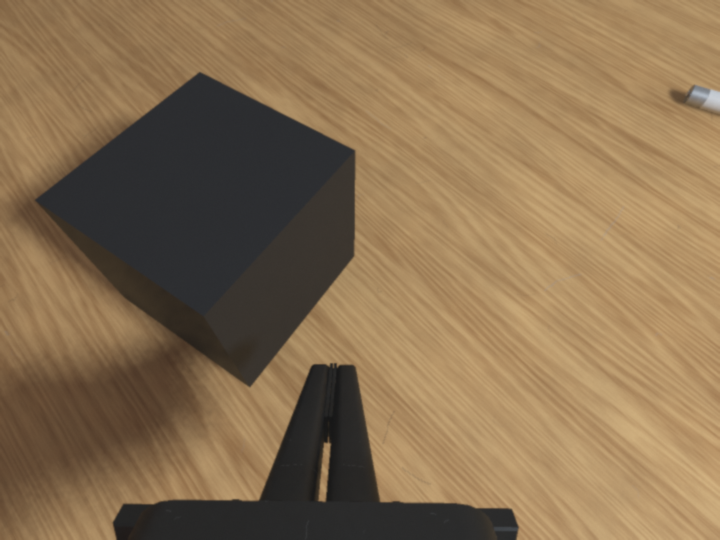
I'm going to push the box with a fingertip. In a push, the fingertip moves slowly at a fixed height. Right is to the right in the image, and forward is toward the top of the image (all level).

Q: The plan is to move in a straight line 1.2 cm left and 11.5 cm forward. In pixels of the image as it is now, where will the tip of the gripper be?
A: [315, 142]

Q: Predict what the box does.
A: It slides, and turns counterclockwise by about 25° (seen from above).

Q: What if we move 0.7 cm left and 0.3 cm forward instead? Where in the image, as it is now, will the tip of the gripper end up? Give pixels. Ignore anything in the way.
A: [314, 365]

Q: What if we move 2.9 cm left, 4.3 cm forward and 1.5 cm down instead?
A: [271, 288]
